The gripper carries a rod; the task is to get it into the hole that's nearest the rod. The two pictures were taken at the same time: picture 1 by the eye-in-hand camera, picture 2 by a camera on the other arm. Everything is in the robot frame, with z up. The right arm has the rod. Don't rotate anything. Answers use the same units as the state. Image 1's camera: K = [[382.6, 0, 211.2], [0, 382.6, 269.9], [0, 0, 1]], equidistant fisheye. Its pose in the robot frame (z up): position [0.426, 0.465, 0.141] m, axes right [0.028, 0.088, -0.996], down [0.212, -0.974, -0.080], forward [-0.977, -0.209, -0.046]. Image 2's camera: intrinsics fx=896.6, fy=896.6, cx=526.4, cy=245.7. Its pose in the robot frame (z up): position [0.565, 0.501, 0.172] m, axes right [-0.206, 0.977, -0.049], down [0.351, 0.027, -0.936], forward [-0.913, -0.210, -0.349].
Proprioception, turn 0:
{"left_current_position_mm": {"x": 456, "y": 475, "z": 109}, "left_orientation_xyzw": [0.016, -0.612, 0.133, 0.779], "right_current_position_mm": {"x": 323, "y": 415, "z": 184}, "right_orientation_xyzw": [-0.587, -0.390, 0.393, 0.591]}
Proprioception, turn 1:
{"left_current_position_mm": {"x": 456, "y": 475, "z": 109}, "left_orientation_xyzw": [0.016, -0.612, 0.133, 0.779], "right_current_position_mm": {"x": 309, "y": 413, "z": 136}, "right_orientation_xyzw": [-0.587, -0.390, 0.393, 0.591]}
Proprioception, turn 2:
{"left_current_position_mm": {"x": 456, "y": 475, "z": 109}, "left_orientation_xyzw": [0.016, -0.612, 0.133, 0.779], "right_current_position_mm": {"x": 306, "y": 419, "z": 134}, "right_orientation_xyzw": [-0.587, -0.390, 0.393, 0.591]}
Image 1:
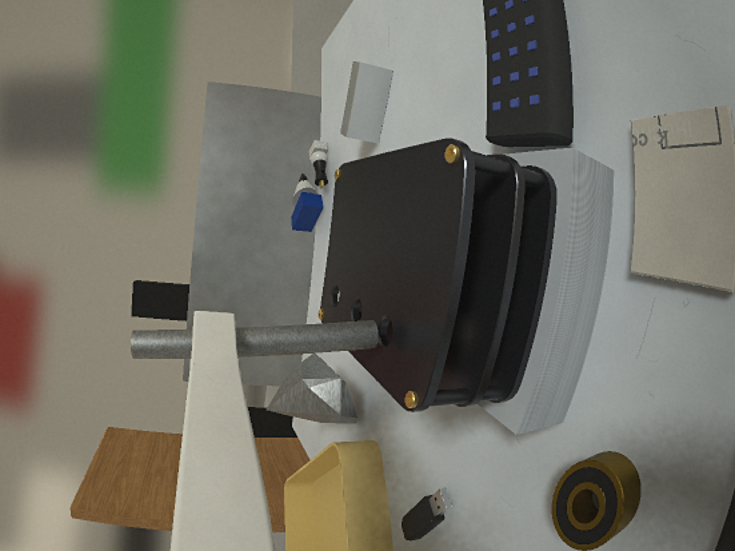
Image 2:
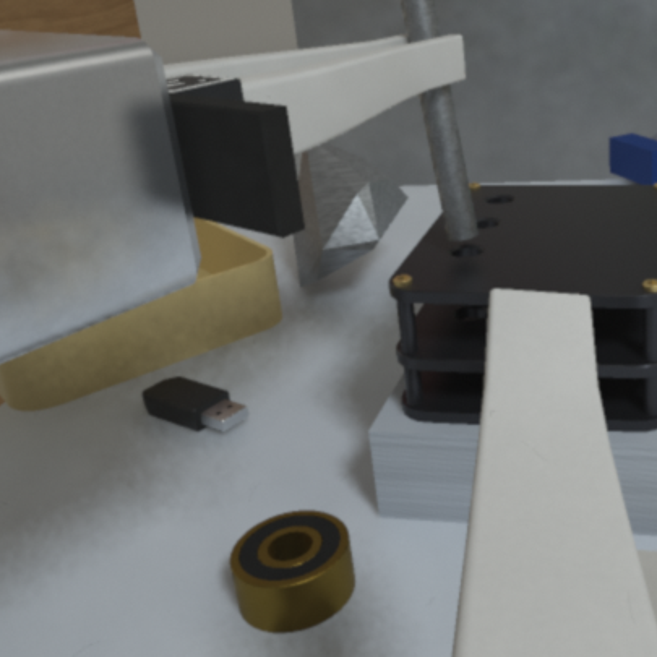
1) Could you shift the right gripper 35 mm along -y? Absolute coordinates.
{"x": 306, "y": 384, "z": 134}

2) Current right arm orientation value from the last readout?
[-0.587, -0.390, 0.393, 0.591]
